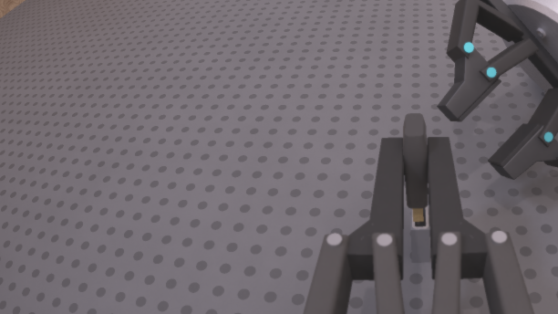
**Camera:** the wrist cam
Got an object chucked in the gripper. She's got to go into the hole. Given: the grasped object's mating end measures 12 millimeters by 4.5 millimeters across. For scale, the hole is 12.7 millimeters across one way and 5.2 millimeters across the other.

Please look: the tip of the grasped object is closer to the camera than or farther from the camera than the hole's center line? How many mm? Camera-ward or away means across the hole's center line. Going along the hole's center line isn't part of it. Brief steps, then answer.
Tip at (418, 211), hole at (420, 216)
Gap along the axis ≈ 8.1 mm
Pushed straight in, it lands at (418, 222)
Its miss has a component of 6.6 px closer to the camera
Scale that way ≈ 1.67 px/mm
Offset = 6.6 / 1.67 = 4.0 mm
=> Closer, 4.0 mm
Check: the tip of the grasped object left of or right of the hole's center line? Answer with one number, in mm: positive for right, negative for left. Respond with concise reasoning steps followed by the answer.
Tip at (418, 211), hole at (420, 216)
Gap along the axis ≈ 8.1 mm
Pushed straight in, it lands at (418, 222)
Its miss has a component of 2.1 px left
Scale that way ≈ 2.18 px/mm
Offset = 2.1 / 2.18 = 1.0 mm
=> -1.0
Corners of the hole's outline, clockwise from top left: (414, 205), (425, 205), (426, 226), (414, 226)
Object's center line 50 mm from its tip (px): (414, 125)
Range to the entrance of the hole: 21.0 cm
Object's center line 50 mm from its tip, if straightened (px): (417, 123)
